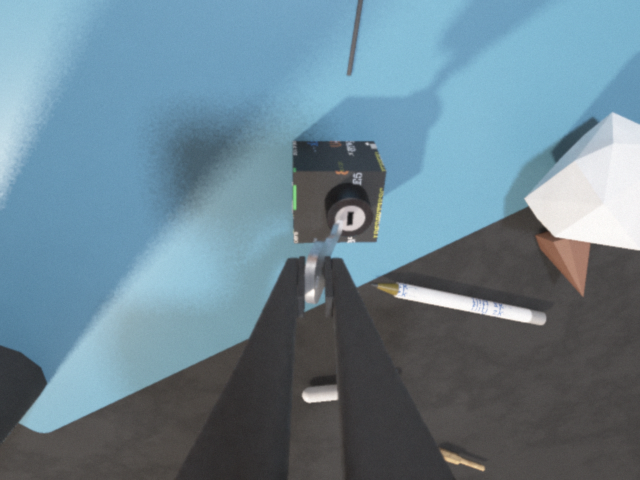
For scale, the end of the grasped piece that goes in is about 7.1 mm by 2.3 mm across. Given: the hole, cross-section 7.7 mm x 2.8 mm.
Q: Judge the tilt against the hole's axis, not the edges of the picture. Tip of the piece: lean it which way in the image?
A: Left
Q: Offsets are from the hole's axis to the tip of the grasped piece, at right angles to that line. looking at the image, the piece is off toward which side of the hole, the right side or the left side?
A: the left side
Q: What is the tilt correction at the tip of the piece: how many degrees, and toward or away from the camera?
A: 11° toward the camera
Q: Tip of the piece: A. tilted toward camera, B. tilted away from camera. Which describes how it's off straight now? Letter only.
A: B
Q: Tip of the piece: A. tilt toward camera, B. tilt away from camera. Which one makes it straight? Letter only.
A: A
